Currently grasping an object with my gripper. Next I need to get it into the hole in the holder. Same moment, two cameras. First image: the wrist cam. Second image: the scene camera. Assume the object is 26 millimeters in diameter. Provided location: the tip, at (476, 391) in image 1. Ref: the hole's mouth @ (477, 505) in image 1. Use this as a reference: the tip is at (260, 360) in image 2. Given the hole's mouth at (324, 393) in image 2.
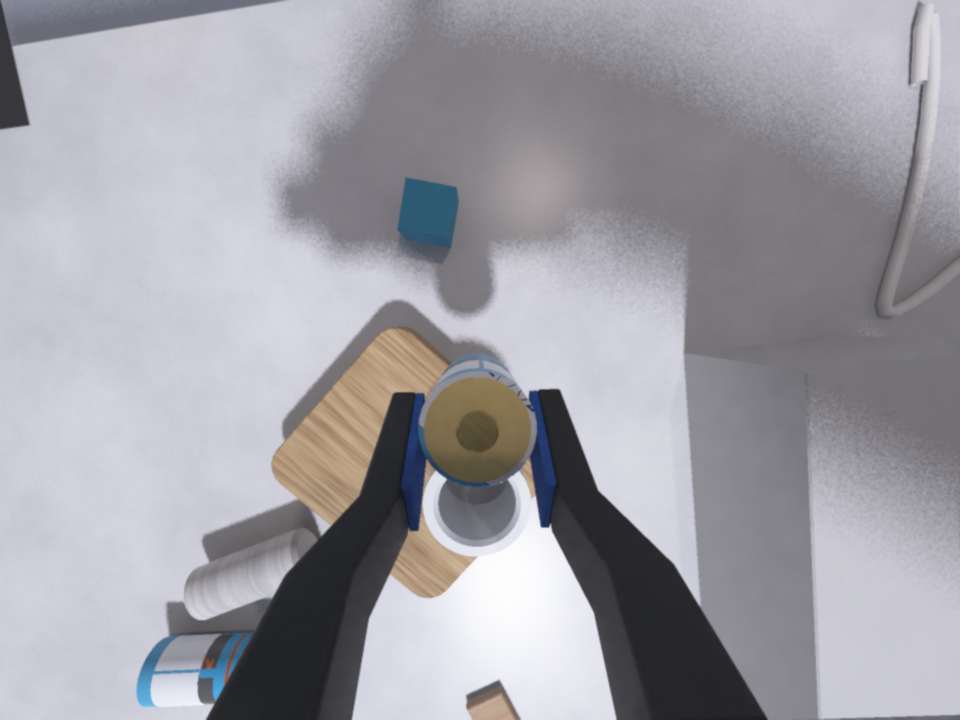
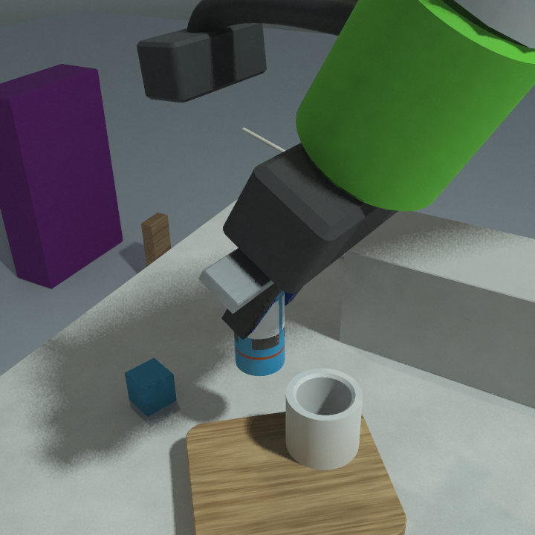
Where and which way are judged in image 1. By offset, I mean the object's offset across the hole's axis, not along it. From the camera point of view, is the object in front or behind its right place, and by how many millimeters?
In front, 40 mm
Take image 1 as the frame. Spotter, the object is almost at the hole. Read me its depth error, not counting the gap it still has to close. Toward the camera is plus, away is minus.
+40 mm
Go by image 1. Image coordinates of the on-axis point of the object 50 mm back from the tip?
(477, 430)
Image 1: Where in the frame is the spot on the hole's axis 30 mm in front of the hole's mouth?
(477, 552)
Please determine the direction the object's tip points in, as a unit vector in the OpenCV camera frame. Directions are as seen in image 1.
[-0.01, -0.09, 1.00]
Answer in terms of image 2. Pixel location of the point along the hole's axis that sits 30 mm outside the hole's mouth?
(325, 344)
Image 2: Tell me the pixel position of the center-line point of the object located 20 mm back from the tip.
(259, 329)
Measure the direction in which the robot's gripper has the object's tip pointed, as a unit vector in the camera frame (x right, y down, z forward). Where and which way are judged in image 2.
[0.02, 0.86, 0.52]
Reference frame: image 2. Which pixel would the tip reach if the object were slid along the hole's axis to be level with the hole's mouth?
(260, 362)
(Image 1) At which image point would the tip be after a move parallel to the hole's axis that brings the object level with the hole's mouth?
(476, 391)
